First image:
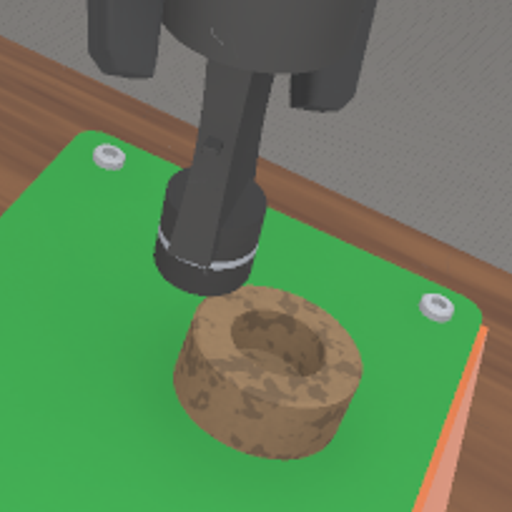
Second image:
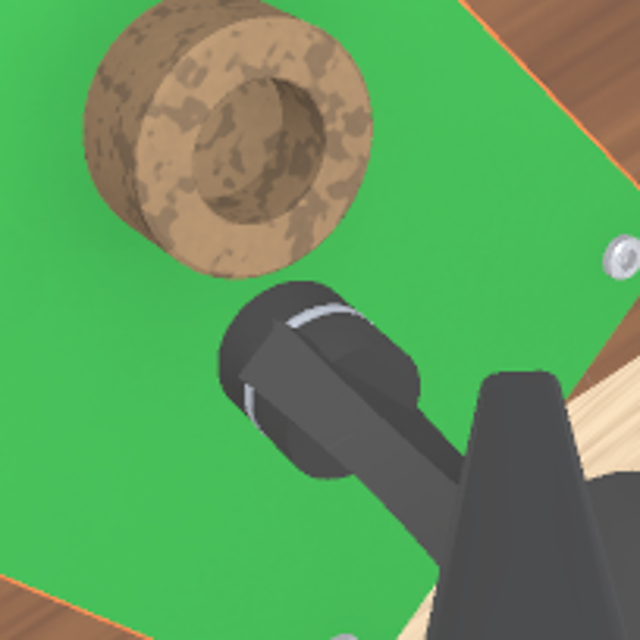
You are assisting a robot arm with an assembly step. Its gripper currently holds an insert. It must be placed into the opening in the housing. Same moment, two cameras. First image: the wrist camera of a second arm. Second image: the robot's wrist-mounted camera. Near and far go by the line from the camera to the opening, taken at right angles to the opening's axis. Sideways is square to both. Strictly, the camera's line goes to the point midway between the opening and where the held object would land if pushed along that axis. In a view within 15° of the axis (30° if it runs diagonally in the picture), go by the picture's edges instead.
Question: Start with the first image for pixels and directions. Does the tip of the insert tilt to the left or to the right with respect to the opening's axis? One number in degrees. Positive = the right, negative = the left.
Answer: 5.6
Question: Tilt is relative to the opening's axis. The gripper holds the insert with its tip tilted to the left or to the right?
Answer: The tip is tilted to the right.
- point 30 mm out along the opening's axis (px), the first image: [378, 104]
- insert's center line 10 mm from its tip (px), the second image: [365, 423]
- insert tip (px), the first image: [201, 264]
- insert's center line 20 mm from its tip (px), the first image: [237, 102]
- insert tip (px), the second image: [280, 343]
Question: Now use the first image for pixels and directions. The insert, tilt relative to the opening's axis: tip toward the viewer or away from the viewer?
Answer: away
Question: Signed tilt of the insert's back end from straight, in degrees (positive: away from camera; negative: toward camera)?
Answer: -4.3°
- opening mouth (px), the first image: [278, 341]
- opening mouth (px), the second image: [262, 153]
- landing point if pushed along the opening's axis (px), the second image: [220, 299]
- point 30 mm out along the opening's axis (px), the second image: [550, 322]
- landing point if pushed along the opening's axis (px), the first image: [180, 321]
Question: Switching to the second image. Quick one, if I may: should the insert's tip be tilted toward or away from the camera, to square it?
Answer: Away
